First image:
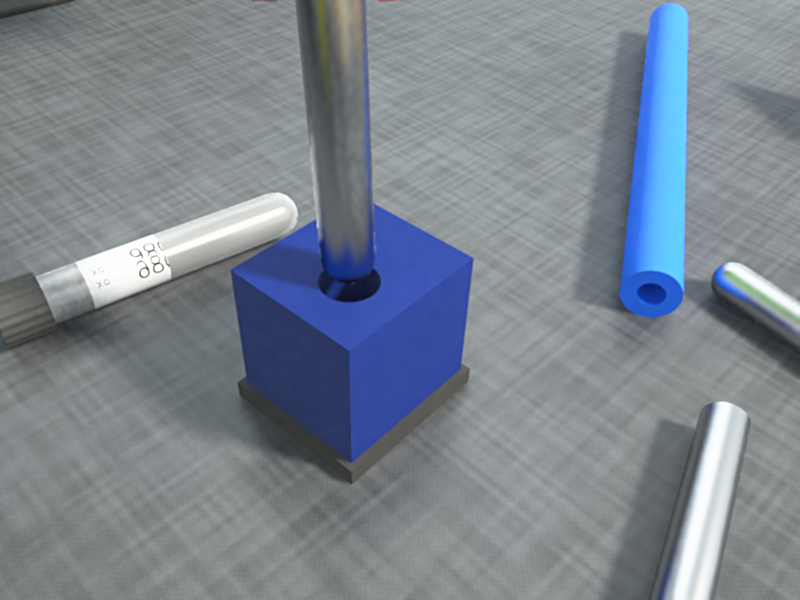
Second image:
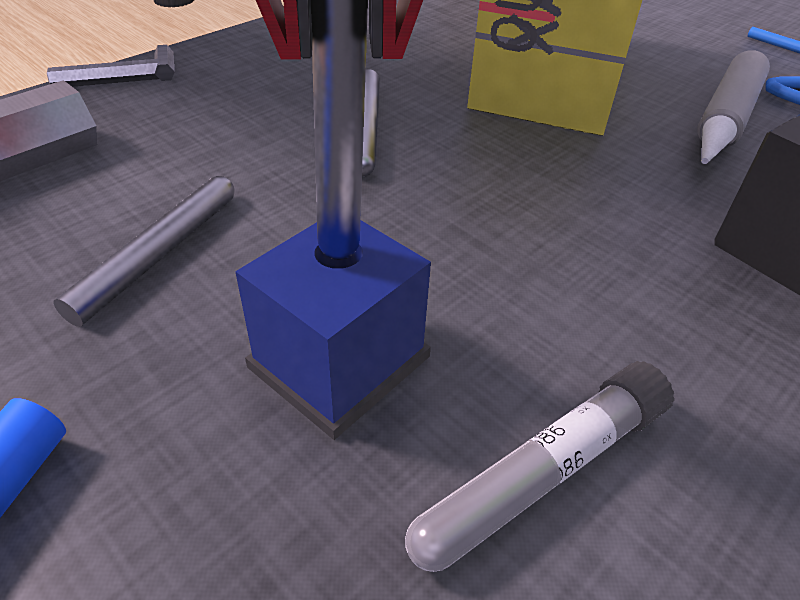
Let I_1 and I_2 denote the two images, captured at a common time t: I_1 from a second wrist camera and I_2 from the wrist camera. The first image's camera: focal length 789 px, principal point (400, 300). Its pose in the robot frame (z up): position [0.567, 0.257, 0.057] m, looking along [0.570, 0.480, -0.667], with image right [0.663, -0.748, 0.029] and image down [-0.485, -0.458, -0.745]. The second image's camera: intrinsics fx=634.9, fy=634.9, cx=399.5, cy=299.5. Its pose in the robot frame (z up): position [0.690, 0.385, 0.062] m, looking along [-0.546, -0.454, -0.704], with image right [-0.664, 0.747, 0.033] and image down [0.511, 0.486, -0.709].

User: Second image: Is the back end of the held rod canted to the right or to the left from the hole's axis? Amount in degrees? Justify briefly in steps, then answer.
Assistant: Tip at (338, 254)
30 mm back along its center line: (339, 106)
If it were straight, that would be at (331, 106)
The difference has a component of 7.4 px to the right
At about 6.53 px/mm, that's 7.4 / 6.53 = 1.1 mm
Its back end leans asin(1.1 / 30) = 2° that way, so its tip points to the left
=> 2 degrees right

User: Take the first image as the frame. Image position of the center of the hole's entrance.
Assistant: (349, 281)

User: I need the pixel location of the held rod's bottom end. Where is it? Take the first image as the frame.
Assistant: (349, 277)

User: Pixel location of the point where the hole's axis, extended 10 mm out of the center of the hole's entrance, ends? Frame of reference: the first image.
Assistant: (348, 224)

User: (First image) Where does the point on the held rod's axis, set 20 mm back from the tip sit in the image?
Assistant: (341, 156)

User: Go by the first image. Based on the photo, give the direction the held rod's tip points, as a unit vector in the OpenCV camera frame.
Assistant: [0.01, 0.74, 0.67]

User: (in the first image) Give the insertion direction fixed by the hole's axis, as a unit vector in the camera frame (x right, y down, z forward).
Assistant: [-0.03, 0.74, 0.67]

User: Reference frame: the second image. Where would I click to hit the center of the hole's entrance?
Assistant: (338, 252)

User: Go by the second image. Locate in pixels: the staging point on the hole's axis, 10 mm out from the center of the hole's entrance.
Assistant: (336, 209)

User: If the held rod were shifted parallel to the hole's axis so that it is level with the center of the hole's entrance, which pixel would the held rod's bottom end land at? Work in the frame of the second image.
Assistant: (338, 255)

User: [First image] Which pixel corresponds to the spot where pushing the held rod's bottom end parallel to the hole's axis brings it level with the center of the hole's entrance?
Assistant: (349, 277)

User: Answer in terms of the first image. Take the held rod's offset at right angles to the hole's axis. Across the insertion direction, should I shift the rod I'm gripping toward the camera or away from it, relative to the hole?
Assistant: I should shift it toward the camera.

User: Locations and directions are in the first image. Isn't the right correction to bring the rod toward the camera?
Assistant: Yes
